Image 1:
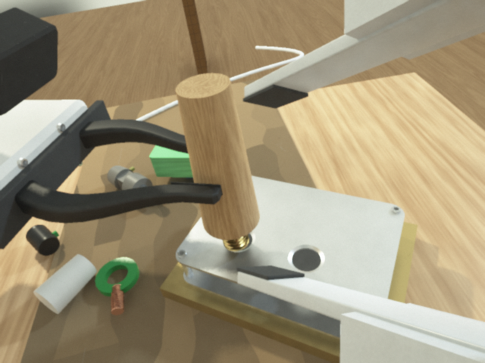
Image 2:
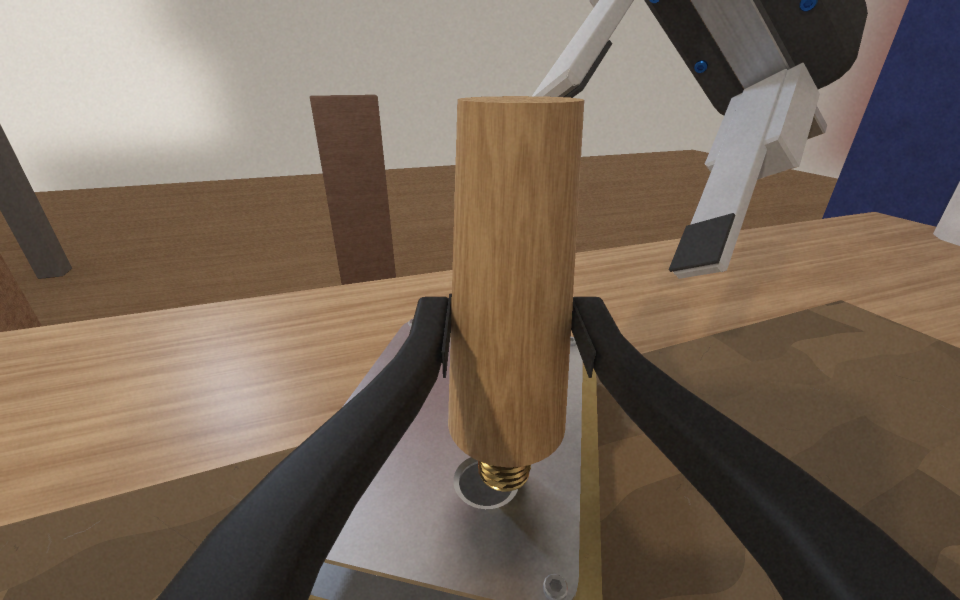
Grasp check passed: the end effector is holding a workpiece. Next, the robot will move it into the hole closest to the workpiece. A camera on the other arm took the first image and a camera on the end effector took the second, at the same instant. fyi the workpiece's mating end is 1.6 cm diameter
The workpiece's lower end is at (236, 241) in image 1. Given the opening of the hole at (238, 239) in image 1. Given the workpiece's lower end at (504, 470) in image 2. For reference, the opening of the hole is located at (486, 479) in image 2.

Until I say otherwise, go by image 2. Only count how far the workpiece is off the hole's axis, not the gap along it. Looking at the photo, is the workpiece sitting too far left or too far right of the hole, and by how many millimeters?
Too far right, 5.4 mm
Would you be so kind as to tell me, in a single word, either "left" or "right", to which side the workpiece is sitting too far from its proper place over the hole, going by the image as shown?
right
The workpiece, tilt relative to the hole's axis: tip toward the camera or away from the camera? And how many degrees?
0 degrees
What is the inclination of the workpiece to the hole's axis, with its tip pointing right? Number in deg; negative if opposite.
0
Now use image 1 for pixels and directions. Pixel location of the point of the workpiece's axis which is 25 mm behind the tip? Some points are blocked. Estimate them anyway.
(229, 212)
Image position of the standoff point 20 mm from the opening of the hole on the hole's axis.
(234, 216)
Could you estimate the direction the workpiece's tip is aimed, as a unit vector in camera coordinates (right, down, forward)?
[0.13, 0.76, 0.63]
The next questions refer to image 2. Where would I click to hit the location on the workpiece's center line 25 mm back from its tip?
(506, 407)
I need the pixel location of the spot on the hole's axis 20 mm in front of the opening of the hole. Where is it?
(486, 431)
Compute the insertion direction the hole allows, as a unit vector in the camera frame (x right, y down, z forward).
[0.00, 0.88, 0.48]
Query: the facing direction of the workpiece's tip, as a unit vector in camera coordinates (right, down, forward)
[0.00, 0.88, 0.48]
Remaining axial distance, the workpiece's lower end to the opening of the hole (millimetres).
3.8 mm
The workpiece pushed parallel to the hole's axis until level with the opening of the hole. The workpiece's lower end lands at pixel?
(503, 479)
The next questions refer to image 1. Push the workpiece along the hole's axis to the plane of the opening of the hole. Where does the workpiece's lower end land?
(237, 246)
